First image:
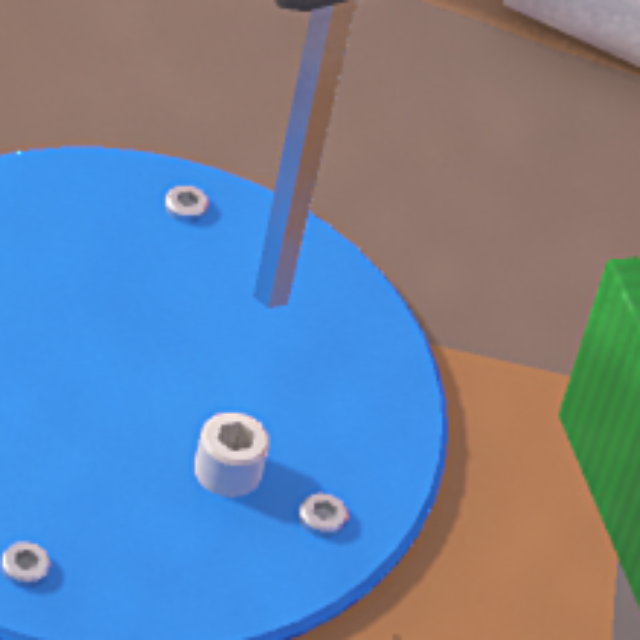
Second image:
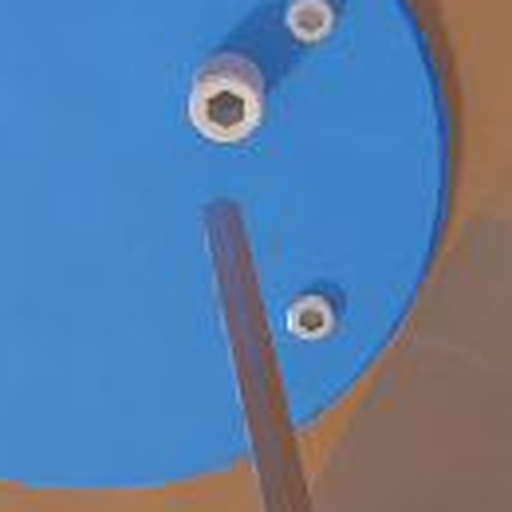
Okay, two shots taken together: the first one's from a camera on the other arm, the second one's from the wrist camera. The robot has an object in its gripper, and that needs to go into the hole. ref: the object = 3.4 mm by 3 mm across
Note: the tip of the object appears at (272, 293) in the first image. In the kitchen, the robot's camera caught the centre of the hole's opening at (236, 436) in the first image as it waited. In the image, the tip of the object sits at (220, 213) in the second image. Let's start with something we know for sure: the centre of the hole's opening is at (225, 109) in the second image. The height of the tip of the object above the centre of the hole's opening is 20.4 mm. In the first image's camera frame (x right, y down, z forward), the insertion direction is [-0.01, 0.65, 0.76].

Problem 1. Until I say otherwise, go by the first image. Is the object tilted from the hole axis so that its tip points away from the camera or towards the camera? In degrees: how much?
Away, 11.3°
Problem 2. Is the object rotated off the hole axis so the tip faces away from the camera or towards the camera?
Away
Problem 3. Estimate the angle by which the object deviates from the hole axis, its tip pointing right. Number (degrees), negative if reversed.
1.0
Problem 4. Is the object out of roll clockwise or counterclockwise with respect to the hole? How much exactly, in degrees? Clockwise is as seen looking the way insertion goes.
0.0°
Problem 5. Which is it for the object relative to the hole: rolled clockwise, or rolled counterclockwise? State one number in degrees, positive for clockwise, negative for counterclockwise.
0.0
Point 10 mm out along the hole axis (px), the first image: (253, 367)
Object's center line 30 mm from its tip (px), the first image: (317, 84)
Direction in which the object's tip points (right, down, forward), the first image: [0.06, 0.50, 0.87]
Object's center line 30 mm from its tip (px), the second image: (272, 448)
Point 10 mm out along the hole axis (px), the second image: (220, 156)
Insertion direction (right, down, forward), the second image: [0.00, -0.26, 0.96]
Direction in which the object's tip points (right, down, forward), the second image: [-0.16, -0.36, 0.92]
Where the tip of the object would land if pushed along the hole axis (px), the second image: (231, 111)
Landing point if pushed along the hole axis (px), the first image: (235, 441)
